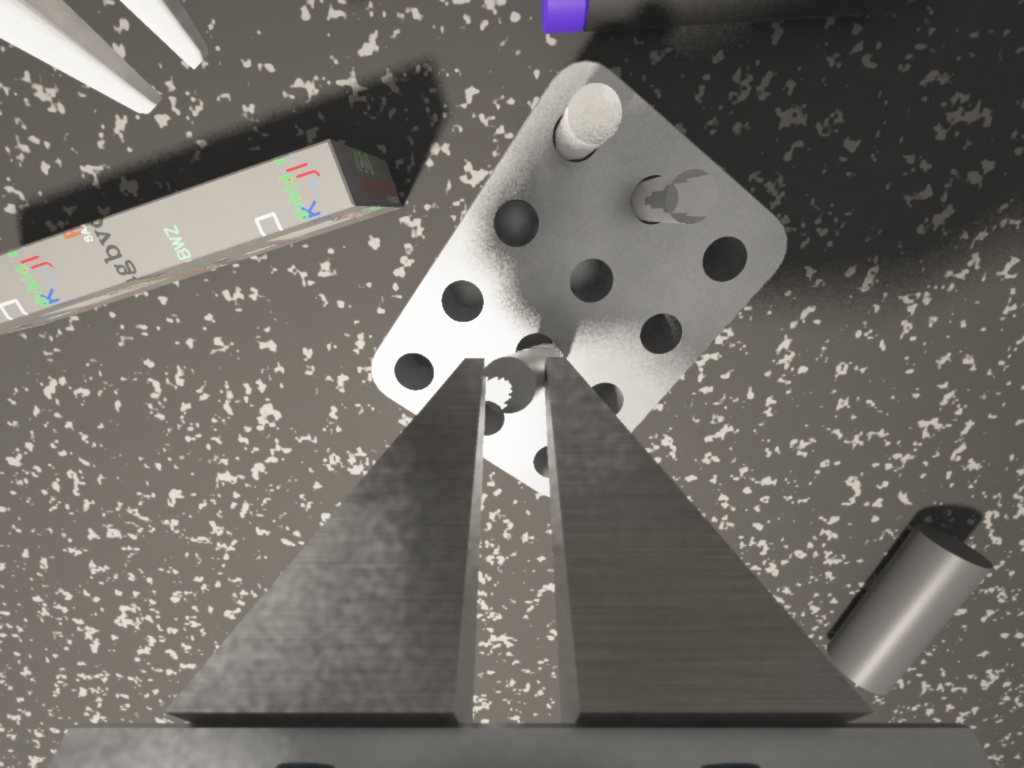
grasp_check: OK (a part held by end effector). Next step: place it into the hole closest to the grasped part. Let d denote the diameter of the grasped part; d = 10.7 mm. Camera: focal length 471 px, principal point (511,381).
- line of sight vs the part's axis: 9°
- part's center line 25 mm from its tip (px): (532,370)
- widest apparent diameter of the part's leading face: 33 px
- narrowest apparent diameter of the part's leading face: 33 px
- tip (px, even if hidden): (546,361)

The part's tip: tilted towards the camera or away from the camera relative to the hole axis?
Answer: away

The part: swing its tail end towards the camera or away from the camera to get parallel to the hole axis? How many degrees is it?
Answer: 14° away

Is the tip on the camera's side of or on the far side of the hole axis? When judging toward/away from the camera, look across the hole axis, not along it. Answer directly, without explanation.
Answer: far side

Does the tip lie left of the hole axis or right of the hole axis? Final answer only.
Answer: right

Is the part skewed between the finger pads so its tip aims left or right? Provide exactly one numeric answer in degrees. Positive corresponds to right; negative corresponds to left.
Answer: 12
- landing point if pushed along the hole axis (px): (545,358)
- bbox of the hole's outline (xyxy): [515, 333, 556, 372]
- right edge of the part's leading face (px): (562,358)
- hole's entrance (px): (535,353)

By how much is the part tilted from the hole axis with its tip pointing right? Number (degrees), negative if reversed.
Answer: 9
